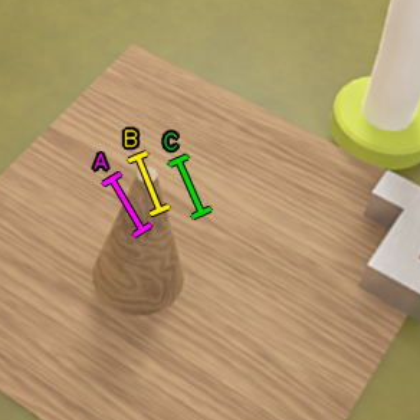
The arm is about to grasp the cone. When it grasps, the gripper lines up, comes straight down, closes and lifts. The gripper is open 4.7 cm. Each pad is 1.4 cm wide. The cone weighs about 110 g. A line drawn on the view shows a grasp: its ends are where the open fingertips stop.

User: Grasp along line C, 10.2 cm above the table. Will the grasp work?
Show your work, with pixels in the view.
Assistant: Open fingertips: (178, 160) and (201, 212)
Way in: clear.
Between the pads: nothing. They close 1.3 cm to the side of it.
Answer: No.
